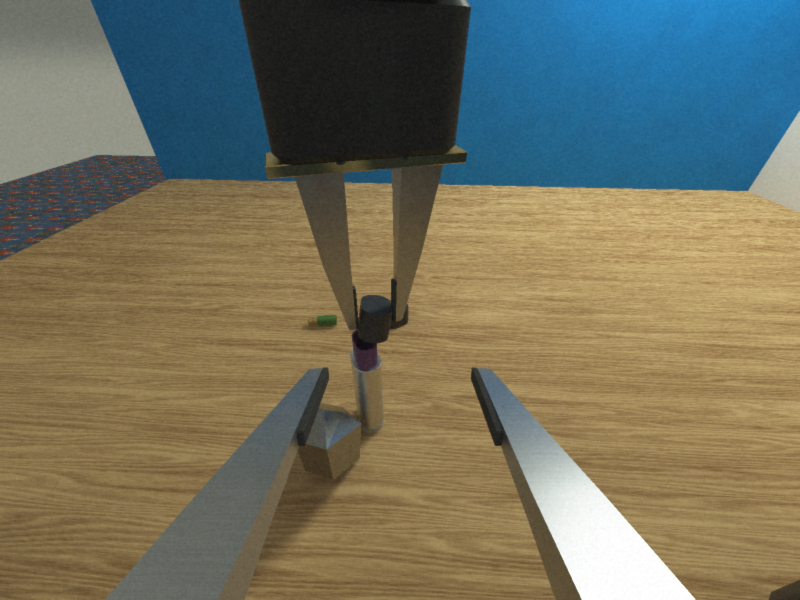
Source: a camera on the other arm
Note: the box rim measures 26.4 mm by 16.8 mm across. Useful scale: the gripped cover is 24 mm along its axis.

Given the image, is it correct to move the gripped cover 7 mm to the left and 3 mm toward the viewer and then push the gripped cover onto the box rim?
Not yet. Tilt the gripped cover's top 10.1° to the left and 10.9° toward the viewer, pivoting on its lower end. Roll it 13.4° anticlockwise, as seen from its top. Then make that move, and guide it straight on.
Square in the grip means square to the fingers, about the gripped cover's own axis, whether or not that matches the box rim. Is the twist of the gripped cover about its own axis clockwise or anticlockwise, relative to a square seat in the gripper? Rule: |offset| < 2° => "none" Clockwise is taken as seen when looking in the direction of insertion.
Clockwise
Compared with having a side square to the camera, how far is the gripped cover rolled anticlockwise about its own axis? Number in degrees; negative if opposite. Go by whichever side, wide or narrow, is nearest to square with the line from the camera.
7.6
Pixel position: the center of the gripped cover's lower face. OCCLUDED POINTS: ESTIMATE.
(372, 331)
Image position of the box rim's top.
(364, 339)
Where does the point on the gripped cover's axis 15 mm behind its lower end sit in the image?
(375, 315)
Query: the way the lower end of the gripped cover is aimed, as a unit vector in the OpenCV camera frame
[-0.15, 0.90, 0.41]
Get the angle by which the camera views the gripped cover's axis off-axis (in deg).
59.3°
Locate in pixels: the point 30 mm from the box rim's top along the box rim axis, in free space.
(361, 309)
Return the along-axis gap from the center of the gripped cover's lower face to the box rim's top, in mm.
4 mm
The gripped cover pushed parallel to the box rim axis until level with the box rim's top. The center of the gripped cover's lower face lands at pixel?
(372, 335)
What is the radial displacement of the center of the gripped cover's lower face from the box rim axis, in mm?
8 mm
